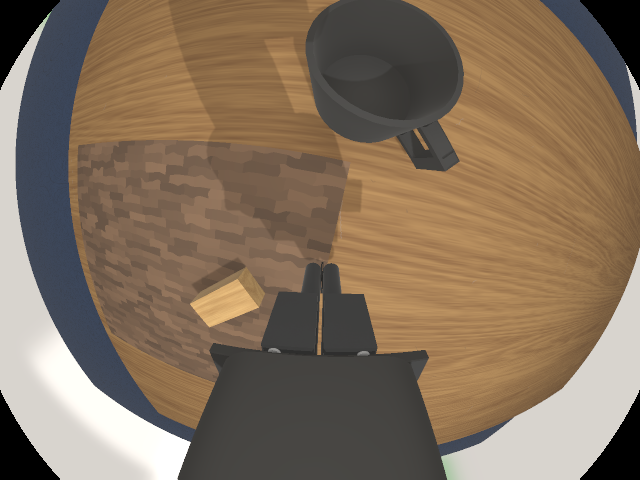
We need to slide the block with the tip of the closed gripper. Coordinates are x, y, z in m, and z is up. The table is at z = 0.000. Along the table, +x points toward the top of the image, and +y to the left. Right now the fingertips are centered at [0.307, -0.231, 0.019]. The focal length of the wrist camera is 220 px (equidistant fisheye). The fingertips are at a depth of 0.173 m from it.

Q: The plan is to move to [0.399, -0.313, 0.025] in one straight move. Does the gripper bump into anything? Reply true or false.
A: true

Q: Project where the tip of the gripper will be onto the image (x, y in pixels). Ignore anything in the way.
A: [437, 155]
